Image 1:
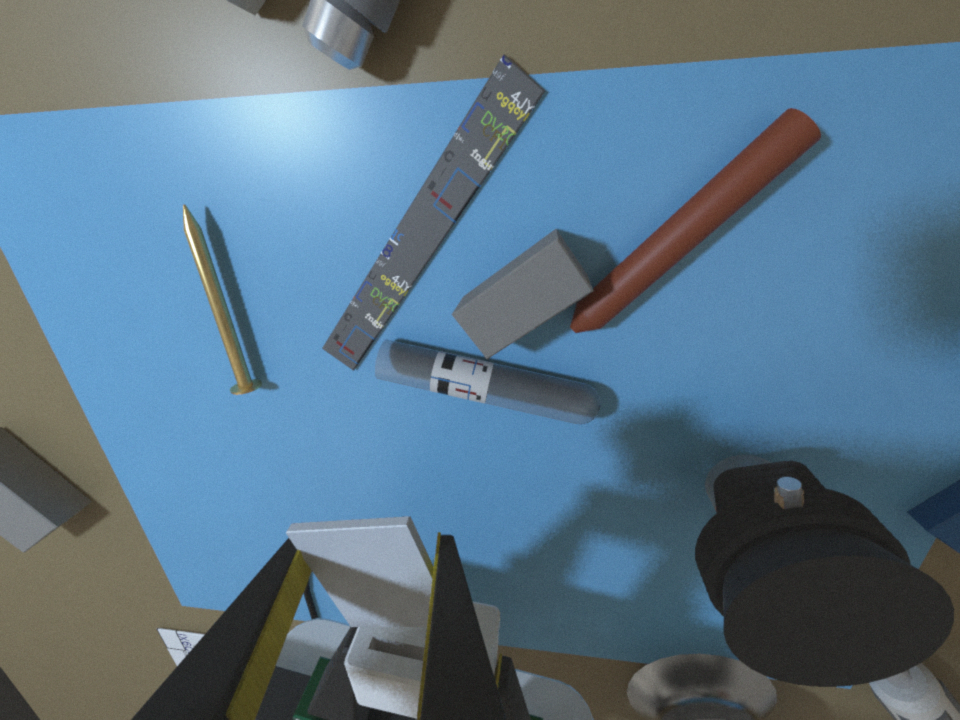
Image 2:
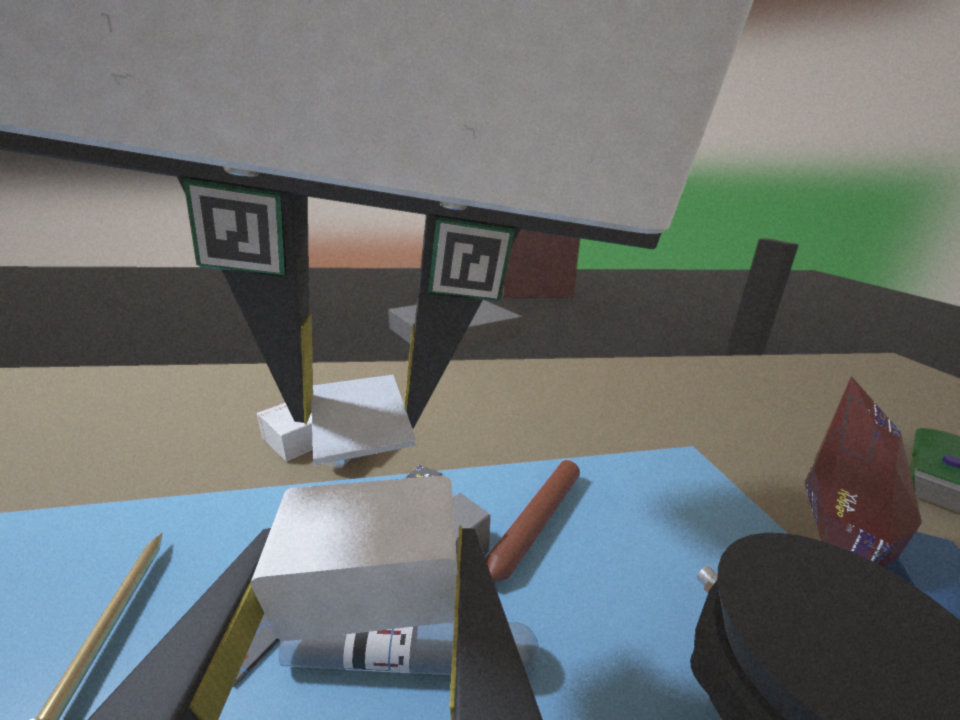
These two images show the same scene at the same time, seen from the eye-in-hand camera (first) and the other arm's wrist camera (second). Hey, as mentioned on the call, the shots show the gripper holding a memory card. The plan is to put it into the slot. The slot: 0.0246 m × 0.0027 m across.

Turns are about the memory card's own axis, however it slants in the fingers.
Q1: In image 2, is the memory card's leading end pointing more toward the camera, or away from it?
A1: Toward

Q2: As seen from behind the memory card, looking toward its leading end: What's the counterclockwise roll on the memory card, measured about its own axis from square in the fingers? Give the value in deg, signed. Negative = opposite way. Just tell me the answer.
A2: -6.6

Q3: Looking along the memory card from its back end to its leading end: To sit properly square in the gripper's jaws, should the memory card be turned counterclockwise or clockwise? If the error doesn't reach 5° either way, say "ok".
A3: Counterclockwise
